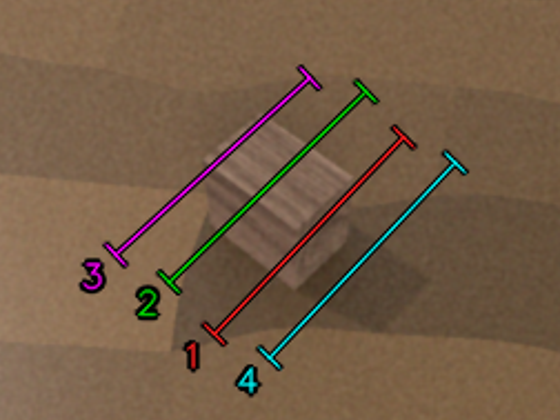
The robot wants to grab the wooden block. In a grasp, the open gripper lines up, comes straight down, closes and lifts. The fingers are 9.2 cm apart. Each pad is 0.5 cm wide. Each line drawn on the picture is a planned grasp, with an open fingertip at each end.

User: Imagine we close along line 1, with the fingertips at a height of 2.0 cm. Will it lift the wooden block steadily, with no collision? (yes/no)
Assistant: yes
